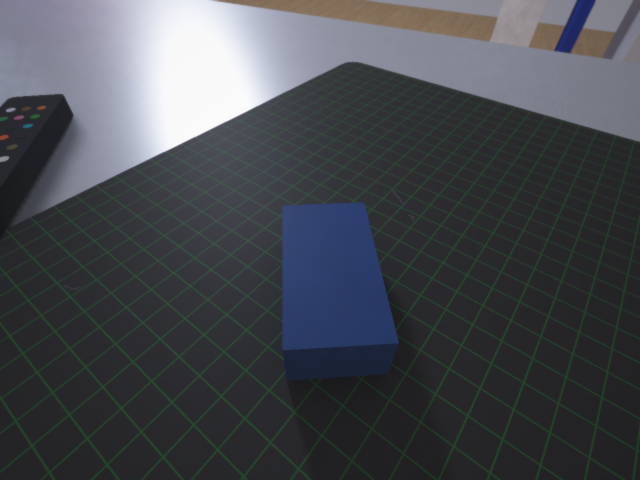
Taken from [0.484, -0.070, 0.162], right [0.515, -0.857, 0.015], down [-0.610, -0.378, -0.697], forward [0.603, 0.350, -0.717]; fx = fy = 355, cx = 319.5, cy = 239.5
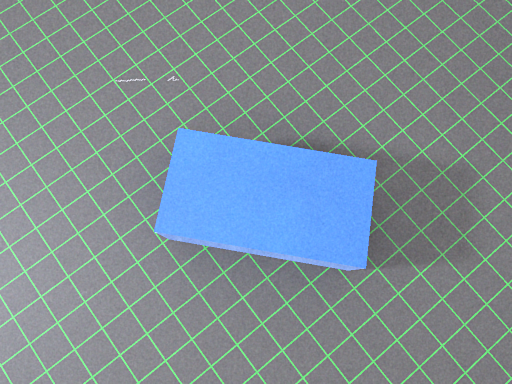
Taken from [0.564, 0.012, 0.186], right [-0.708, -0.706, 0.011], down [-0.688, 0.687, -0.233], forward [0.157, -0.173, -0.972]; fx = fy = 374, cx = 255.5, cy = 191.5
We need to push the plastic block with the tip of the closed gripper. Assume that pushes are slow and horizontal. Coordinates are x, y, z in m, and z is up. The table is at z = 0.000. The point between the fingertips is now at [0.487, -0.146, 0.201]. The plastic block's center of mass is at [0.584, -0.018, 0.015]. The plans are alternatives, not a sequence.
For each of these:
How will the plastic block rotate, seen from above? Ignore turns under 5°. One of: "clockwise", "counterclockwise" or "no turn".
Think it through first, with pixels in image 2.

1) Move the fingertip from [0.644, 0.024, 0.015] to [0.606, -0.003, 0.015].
Center of mass: [266, 202]
Path: [114, 176] to [211, 192]
The line of the push goes through the center of mass.
That leaves almost no lever to turn it.
Answer: no turn

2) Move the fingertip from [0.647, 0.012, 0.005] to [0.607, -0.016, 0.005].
Center of mass: [266, 202]
Path: [135, 162] to [231, 177]
Looking along the push, its line passes 0.012 m left of the center of mass.
Pushing on the left turns it clockwise.
Answer: clockwise

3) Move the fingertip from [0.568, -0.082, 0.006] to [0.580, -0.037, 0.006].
Center of mass: [266, 202]
Path: [376, 142] to [299, 186]
The line of the push goes through the center of mass.
The fingertip meets that side 50° from head-on, so it slides along it, and the force ends up left of the center of mass.
That turns it clockwise.
Answer: clockwise
